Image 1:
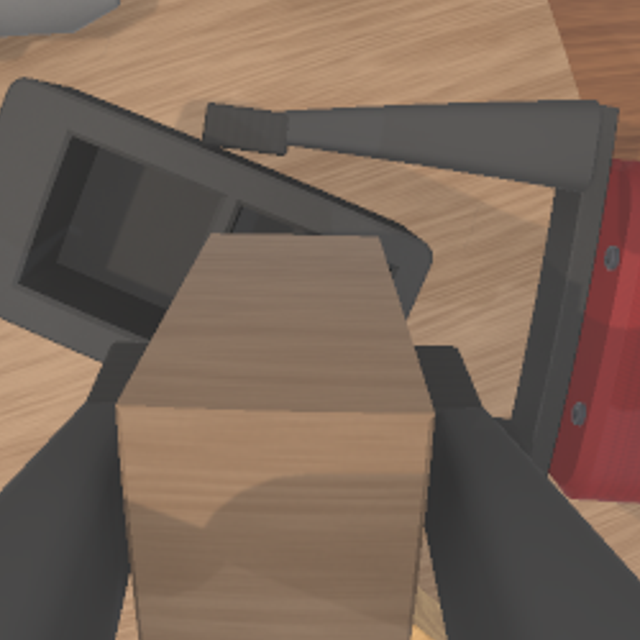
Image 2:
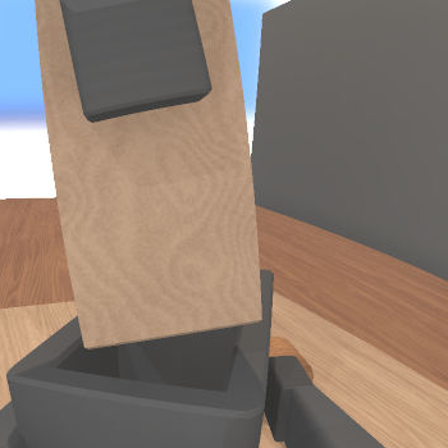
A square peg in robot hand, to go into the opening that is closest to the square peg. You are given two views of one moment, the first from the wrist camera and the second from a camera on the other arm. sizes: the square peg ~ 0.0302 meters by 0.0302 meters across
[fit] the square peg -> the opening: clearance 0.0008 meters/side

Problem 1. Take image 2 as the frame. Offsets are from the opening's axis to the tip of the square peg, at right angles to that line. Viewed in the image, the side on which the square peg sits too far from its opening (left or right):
Right
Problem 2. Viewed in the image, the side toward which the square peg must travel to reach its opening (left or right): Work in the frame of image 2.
Left
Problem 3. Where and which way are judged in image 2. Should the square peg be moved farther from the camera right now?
Yes
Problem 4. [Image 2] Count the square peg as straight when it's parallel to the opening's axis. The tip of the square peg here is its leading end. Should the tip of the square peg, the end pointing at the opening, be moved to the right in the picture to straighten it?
No
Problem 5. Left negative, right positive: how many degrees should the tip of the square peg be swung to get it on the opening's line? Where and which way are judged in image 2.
-6.4°
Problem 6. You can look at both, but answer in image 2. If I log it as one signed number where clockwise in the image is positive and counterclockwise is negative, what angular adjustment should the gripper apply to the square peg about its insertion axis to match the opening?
22.1°
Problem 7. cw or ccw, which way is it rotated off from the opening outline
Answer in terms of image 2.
ccw
